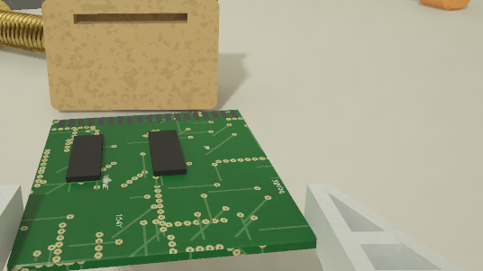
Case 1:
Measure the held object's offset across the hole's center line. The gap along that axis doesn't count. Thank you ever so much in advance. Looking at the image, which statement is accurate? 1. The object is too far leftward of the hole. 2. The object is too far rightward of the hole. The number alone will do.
2

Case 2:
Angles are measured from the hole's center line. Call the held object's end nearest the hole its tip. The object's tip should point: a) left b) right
b

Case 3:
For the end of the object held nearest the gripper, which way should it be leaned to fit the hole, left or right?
left

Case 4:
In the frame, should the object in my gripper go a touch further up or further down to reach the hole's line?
up

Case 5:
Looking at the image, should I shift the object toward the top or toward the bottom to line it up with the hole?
Shift it toward the top of the image.
